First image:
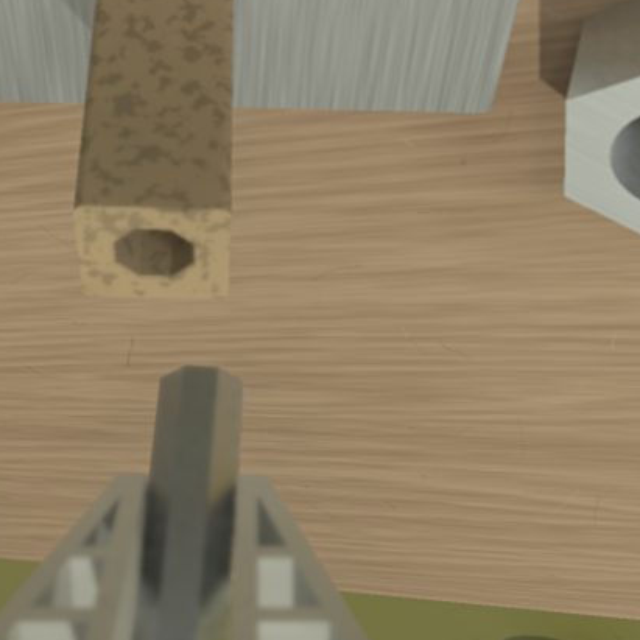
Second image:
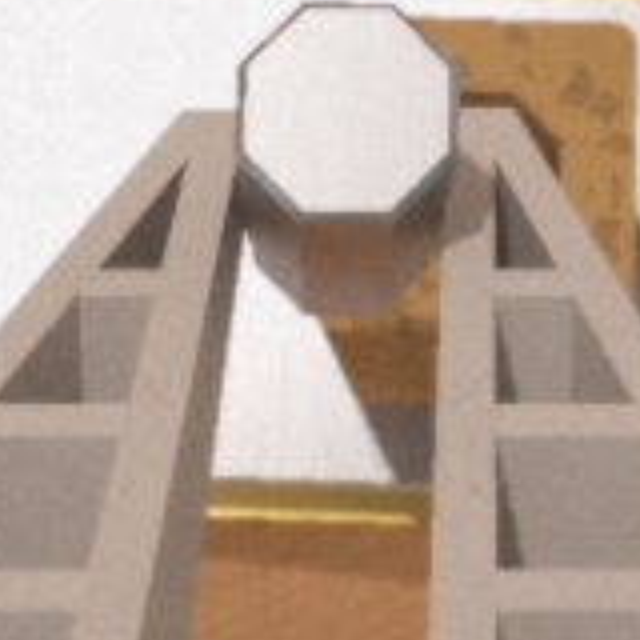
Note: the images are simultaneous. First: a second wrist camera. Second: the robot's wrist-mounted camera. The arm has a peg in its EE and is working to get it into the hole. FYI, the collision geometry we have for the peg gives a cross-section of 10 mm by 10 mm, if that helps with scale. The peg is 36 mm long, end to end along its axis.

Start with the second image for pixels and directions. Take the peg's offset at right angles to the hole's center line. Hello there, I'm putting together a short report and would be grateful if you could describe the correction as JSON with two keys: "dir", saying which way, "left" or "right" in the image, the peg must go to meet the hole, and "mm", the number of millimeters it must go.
{"dir": "right", "mm": 7}
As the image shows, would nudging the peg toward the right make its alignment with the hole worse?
No
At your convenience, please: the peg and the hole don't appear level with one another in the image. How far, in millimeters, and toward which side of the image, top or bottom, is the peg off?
Toward the bottom, 7 mm
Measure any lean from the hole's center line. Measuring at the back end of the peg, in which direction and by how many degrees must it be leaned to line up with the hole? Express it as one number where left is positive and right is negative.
+3.0°
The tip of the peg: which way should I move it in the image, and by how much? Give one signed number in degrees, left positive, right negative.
-3.0°
